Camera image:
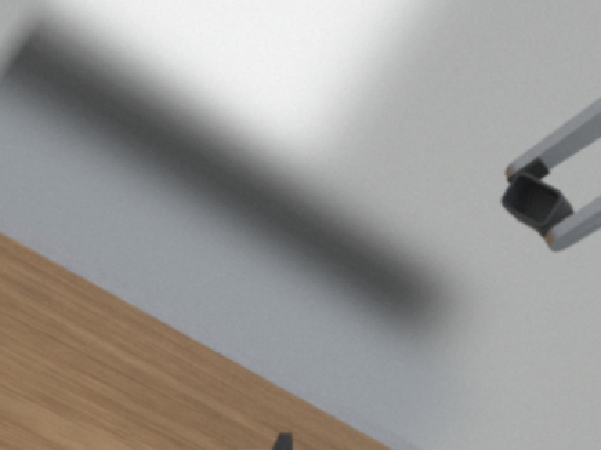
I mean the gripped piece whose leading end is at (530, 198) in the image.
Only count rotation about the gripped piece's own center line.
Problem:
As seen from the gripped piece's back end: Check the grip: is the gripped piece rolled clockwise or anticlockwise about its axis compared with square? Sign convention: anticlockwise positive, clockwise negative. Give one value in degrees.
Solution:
-27

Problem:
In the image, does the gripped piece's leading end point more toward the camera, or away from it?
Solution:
Toward

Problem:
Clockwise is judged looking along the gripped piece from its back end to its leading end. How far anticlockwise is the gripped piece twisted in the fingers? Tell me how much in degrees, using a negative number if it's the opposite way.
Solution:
-27
